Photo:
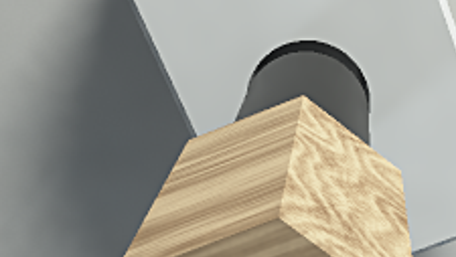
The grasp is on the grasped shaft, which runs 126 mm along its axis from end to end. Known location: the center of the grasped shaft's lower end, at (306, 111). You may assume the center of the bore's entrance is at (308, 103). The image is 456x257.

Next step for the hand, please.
It's lined up and straight, so slide it straight in.
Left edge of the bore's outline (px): (246, 103)
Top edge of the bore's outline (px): (306, 40)
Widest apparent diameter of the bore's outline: 125 px
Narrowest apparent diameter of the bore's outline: 121 px
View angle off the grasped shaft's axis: 13.9 degrees
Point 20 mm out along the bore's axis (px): (304, 124)
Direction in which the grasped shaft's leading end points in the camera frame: [-0.01, -0.39, 0.92]
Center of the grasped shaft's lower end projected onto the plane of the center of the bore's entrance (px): (308, 102)
